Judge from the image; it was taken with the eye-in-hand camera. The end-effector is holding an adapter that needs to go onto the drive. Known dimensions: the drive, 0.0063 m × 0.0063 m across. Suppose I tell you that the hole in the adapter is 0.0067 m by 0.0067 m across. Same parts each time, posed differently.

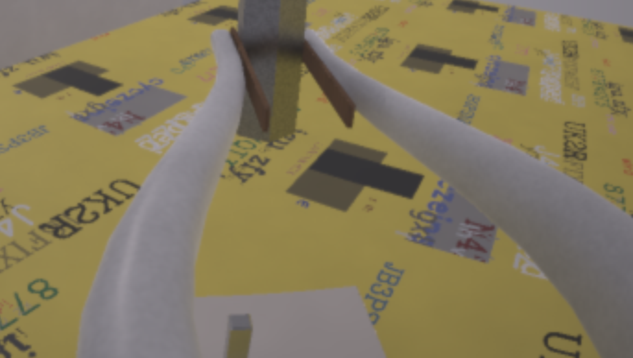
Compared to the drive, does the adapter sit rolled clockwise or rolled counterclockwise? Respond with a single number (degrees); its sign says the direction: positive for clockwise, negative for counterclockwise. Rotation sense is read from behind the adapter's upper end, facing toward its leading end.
0

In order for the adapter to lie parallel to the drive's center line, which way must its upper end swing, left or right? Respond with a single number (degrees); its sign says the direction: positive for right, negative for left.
0

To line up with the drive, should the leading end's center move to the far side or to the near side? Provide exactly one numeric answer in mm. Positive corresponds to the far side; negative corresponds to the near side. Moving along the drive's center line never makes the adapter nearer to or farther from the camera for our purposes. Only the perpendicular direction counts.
0

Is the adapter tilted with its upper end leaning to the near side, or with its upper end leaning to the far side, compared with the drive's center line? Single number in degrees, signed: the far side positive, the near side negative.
0
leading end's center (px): (263,127)
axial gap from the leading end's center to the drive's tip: 63 mm

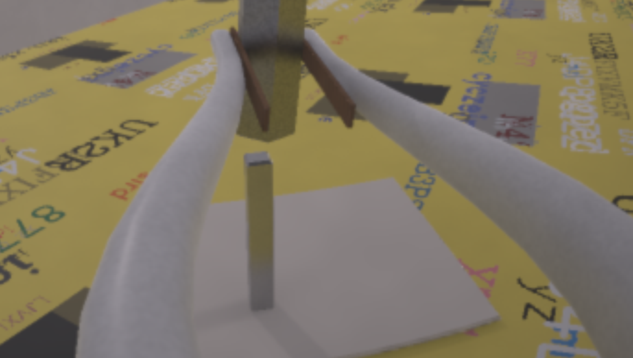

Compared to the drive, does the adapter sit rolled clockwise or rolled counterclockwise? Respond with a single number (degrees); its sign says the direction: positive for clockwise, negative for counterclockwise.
1

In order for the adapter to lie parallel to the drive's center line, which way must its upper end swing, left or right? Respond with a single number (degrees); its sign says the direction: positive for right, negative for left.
-7

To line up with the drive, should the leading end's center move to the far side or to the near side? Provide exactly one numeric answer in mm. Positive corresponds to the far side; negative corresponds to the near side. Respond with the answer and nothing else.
4

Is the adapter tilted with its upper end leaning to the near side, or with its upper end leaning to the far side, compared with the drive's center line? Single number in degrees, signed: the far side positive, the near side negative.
-3
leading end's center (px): (263,127)
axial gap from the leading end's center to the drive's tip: 10 mm

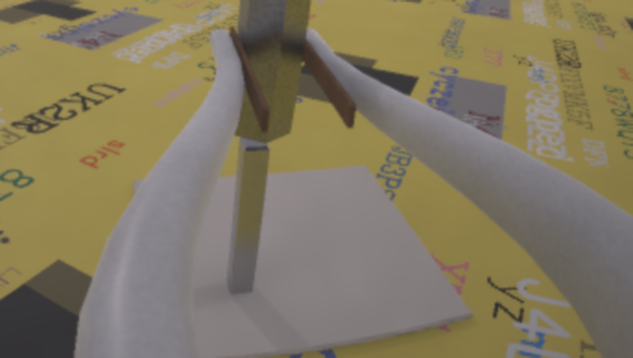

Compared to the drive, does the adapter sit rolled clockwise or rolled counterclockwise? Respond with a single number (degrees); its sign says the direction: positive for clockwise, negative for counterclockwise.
-1

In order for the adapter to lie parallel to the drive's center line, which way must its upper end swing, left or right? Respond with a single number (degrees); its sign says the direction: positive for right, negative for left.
-3

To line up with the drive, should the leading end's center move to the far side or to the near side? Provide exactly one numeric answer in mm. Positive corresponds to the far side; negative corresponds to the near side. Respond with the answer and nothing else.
2

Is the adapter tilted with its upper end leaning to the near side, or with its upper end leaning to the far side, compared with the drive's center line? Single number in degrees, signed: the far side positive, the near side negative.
-3
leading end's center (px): (258,126)
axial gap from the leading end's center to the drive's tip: 5 mm

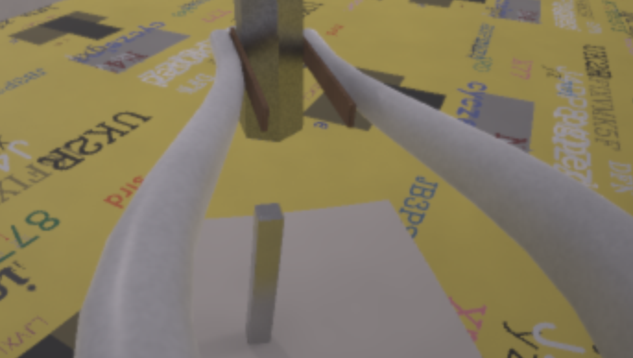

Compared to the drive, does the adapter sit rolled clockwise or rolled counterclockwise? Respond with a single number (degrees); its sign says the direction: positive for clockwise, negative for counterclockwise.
-3

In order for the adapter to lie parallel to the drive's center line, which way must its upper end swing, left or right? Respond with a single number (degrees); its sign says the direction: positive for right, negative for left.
3

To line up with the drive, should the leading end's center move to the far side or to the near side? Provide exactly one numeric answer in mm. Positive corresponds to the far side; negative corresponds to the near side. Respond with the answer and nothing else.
-5

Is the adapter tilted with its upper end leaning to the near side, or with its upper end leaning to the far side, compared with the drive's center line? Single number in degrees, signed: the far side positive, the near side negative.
-2
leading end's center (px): (270,126)
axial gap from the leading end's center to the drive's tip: 20 mm

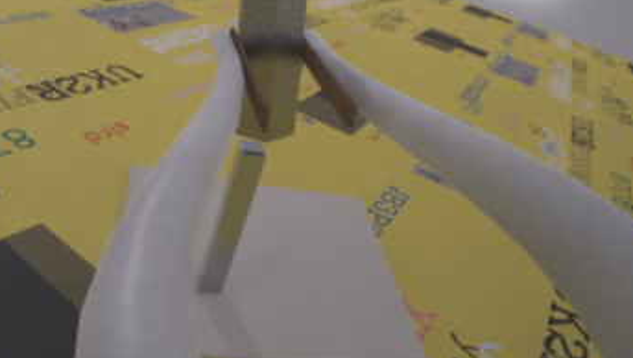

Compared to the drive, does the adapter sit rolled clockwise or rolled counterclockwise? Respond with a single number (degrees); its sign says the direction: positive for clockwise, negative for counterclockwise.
0

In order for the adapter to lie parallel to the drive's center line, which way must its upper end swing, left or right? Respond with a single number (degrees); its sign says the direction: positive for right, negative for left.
10

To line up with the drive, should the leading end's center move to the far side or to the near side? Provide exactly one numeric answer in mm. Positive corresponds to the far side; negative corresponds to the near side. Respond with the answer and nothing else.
4
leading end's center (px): (263,127)
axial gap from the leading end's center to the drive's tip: 7 mm

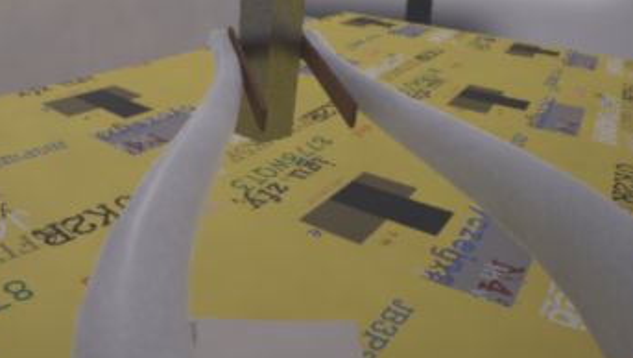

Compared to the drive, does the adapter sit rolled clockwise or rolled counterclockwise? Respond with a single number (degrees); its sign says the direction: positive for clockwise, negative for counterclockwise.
3

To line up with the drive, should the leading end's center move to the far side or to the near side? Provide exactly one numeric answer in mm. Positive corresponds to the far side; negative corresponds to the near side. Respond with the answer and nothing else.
-12

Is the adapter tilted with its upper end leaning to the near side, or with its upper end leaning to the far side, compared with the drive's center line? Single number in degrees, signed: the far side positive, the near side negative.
-8
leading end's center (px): (262,126)
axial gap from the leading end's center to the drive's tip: 51 mm

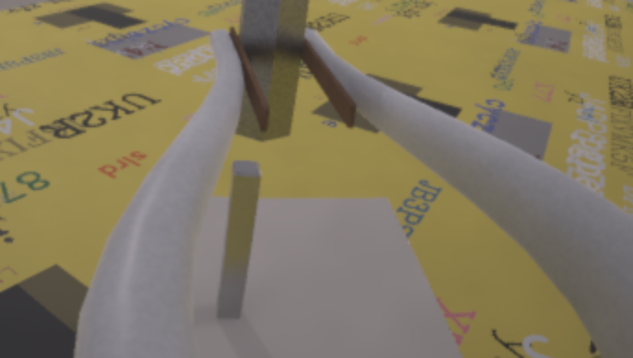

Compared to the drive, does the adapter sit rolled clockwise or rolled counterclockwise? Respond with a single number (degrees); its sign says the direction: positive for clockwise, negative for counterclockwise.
0

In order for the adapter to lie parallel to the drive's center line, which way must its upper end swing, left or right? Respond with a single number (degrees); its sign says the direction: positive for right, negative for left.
-2

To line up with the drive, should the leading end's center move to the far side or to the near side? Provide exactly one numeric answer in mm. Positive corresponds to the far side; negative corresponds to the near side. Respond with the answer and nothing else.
-2

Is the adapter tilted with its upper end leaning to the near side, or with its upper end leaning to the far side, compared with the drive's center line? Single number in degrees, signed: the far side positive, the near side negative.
2
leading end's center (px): (258,127)
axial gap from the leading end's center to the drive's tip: 9 mm

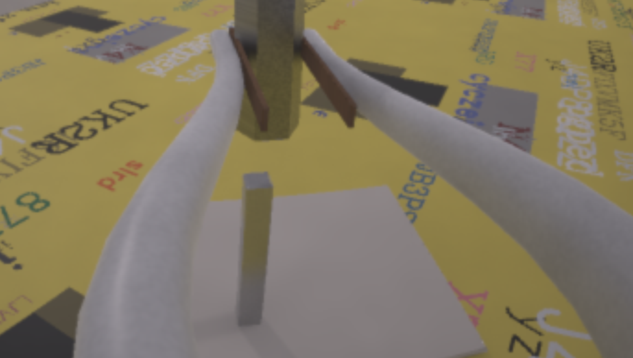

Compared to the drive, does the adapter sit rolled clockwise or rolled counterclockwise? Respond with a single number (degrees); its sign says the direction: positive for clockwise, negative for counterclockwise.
-30

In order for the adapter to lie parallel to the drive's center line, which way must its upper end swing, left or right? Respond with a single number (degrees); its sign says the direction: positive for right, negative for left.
0

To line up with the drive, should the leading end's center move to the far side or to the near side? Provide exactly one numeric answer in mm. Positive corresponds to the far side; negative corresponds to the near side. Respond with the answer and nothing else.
-4

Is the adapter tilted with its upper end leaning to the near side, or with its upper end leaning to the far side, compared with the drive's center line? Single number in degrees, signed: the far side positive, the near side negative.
0
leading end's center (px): (266,127)
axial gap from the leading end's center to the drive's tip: 11 mm
